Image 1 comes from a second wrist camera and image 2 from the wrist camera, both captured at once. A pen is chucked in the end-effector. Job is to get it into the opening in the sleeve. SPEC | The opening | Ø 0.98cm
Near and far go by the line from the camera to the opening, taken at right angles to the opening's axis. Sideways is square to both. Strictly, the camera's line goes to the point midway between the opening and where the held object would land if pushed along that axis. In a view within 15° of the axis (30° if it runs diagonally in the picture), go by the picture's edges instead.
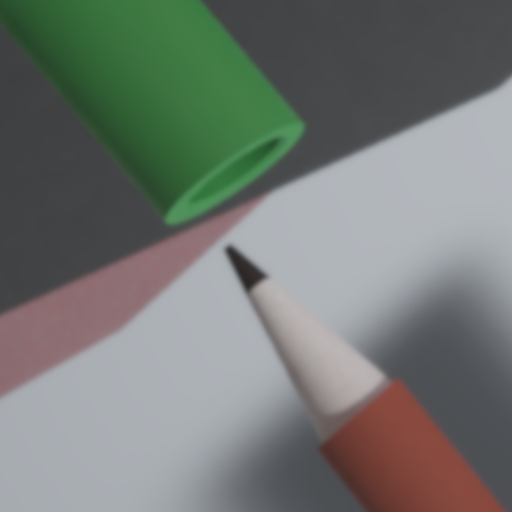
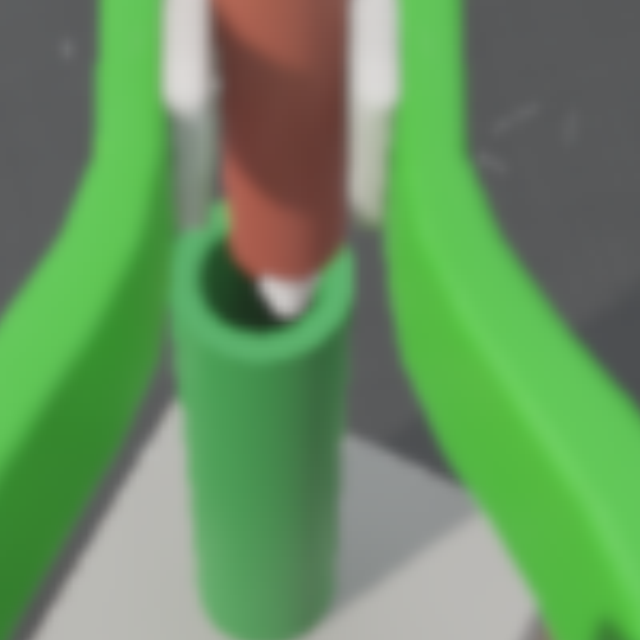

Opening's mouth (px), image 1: (238, 172)
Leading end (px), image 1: (227, 246)
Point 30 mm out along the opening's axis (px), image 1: (443, 418)
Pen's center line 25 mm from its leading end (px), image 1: (410, 477)
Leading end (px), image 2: (291, 318)
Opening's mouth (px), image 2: (261, 276)
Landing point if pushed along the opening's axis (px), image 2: (291, 349)
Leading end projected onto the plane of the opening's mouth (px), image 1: (185, 196)
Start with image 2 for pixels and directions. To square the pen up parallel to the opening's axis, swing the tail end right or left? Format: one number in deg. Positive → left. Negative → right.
-1
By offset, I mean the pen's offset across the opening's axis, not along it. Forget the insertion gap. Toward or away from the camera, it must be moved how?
Away from the camera
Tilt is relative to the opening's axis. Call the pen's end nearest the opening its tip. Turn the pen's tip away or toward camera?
toward
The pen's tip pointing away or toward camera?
away
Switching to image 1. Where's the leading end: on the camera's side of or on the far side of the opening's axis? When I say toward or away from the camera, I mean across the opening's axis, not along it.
Camera's side
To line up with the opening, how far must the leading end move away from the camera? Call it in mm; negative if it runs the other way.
5.0
